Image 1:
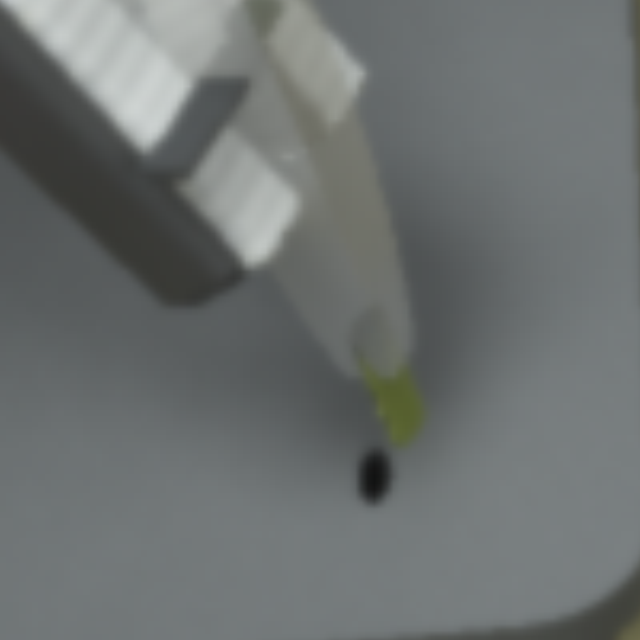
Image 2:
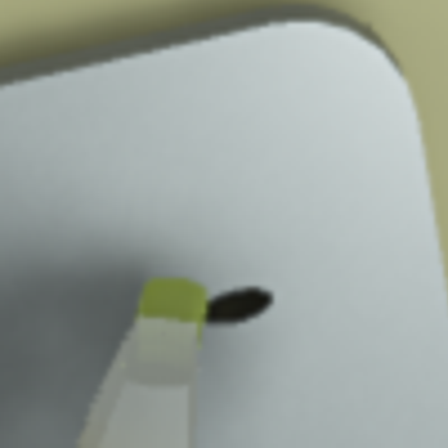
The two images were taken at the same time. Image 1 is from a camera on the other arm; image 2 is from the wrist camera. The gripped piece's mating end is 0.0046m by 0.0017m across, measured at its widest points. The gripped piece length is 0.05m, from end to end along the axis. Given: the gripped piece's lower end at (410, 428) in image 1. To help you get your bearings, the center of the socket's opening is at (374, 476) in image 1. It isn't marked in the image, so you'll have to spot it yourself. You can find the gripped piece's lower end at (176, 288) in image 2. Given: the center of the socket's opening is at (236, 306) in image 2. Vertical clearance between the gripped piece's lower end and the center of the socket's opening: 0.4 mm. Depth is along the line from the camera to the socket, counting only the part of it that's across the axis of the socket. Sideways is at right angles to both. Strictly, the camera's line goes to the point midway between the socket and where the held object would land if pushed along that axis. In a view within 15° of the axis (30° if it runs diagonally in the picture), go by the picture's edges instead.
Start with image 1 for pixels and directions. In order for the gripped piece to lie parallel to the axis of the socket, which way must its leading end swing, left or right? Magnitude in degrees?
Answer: left, 6 degrees
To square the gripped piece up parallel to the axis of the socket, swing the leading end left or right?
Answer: left
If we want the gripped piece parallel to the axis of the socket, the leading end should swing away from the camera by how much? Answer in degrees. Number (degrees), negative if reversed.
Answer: +10
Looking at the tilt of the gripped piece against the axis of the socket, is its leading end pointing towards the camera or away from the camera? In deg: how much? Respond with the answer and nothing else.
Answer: towards, 10 degrees
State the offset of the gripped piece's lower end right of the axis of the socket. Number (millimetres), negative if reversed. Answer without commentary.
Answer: +3
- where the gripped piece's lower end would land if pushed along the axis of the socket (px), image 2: (177, 285)
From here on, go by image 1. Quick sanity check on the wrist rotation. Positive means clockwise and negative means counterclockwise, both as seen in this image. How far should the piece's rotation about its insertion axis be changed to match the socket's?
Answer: -18°
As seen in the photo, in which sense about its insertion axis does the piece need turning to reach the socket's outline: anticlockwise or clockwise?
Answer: anticlockwise
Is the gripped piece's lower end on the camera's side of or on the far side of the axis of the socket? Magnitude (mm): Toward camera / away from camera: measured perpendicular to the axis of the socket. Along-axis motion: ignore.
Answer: far side, 3 mm
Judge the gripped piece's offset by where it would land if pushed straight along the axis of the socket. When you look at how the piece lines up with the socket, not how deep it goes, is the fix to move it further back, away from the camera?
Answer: No
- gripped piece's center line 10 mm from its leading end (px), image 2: (154, 385)
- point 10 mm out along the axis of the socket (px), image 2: (238, 380)
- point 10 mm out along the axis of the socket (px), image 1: (341, 371)
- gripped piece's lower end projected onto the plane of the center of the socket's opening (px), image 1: (411, 433)
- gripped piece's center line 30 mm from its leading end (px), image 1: (248, 50)
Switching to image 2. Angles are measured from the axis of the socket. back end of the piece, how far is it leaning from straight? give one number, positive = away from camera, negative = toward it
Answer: +9°
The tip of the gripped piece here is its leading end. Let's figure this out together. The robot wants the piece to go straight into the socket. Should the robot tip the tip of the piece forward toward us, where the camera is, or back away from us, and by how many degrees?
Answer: Back away from us, 9 degrees.
